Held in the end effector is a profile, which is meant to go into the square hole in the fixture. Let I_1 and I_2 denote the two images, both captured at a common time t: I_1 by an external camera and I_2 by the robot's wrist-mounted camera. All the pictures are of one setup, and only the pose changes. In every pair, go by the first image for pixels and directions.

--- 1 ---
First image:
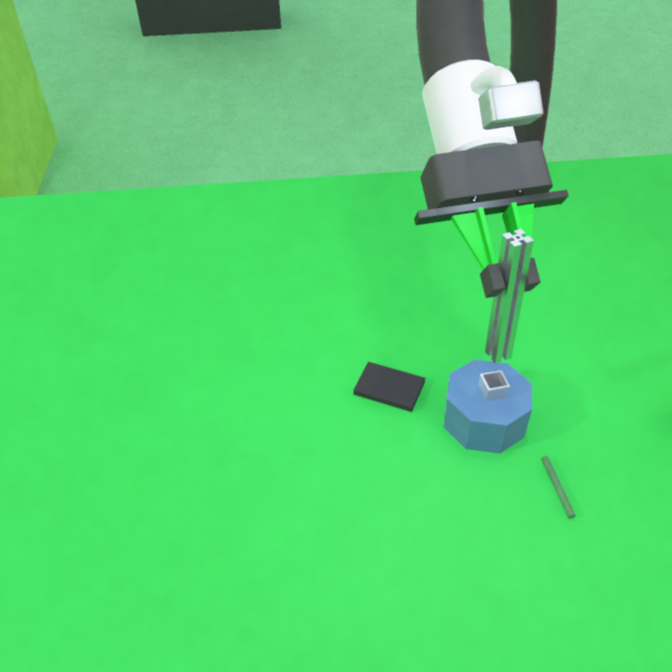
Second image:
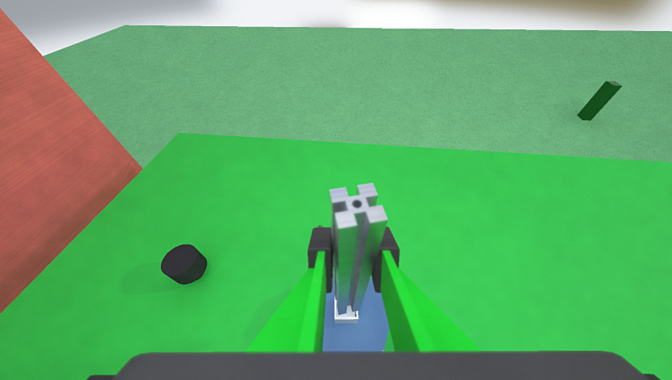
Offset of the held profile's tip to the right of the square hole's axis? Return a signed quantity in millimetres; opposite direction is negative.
-2
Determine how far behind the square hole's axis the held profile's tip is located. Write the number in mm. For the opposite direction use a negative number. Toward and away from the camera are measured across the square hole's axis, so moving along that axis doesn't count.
3
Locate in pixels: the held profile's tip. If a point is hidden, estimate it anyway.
(498, 354)
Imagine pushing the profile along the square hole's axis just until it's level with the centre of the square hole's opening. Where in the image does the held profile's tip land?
(493, 376)
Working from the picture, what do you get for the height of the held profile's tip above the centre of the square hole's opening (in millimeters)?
26 mm

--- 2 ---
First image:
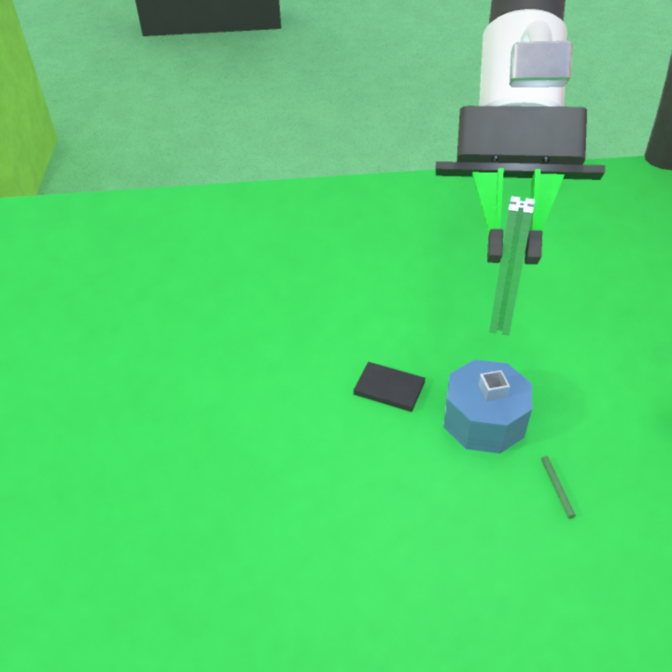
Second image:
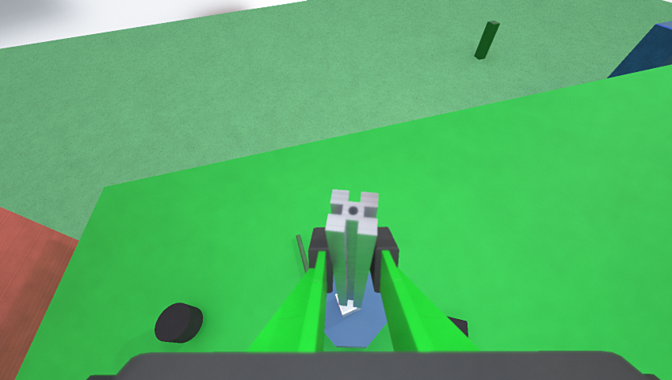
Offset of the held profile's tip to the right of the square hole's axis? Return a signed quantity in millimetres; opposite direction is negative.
-4
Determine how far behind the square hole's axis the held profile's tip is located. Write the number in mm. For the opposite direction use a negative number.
6
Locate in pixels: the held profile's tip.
(500, 327)
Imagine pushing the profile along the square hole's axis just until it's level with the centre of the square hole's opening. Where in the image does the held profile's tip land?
(491, 373)
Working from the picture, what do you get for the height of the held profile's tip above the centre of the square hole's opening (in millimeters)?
52 mm

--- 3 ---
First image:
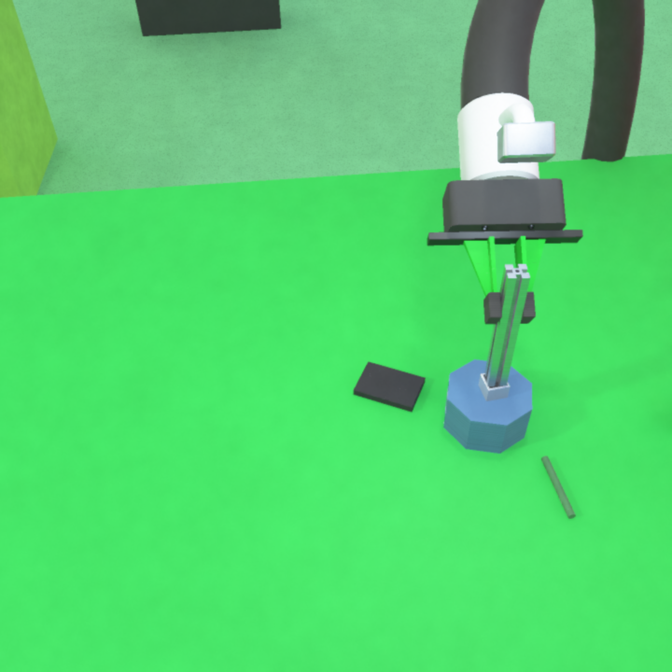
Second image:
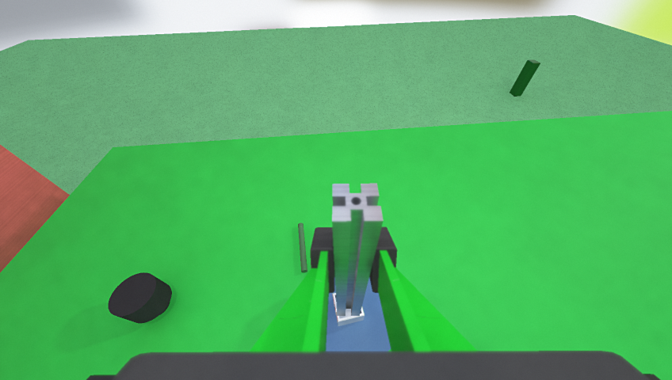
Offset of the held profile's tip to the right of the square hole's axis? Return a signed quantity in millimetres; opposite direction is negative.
0
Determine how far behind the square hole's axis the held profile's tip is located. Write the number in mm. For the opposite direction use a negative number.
0
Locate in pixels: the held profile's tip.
(495, 379)
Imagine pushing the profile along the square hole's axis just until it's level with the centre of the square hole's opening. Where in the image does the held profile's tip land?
(495, 379)
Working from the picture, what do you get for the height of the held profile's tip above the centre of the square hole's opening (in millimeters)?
1 mm

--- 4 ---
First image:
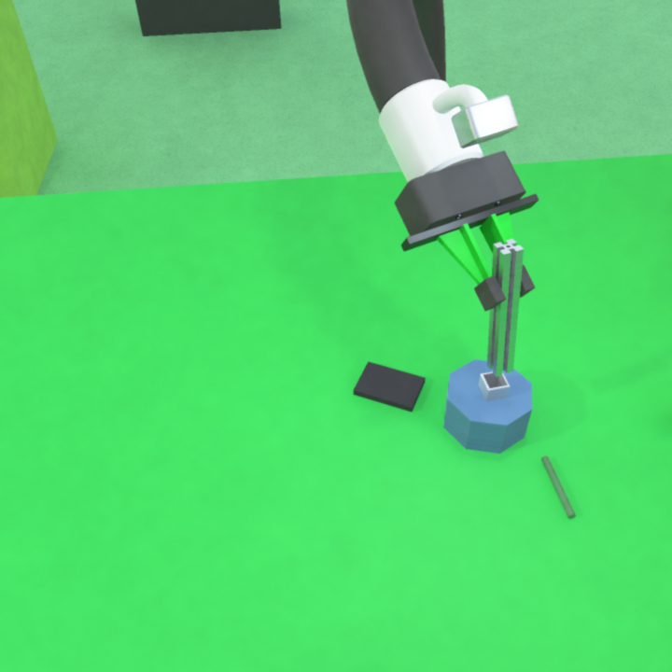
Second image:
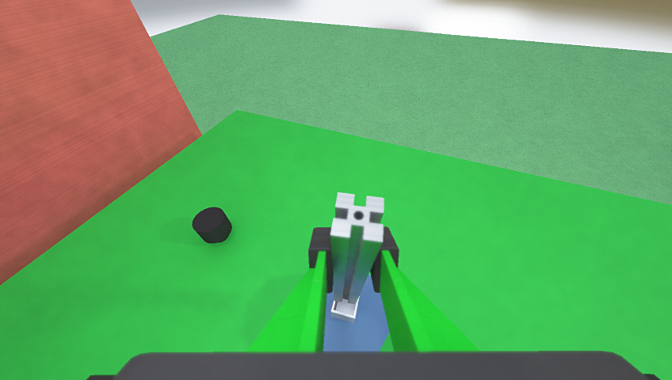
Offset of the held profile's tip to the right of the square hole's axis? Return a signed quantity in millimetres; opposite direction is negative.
2
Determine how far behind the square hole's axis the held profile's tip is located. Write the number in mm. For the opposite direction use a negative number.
-2
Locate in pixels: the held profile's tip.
(499, 368)
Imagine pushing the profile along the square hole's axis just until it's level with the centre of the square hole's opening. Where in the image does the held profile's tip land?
(497, 382)
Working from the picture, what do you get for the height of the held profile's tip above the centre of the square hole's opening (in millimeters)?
16 mm

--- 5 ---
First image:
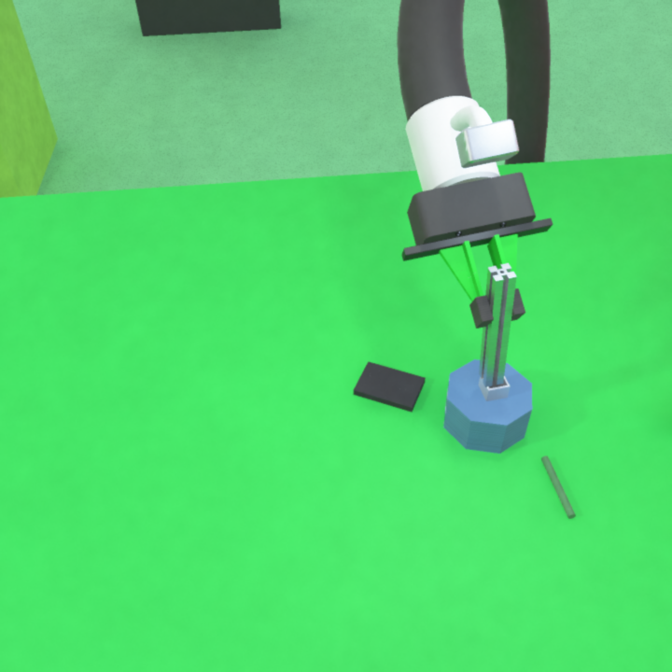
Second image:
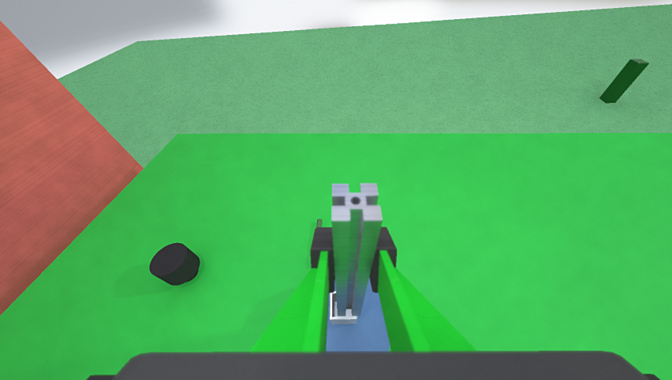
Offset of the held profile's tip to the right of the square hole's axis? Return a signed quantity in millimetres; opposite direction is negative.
-3
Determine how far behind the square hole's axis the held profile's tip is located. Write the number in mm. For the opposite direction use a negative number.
-2
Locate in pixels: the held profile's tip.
(490, 378)
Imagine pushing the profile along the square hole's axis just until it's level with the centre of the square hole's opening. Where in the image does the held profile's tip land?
(490, 380)
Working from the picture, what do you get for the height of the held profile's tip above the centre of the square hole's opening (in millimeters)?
2 mm
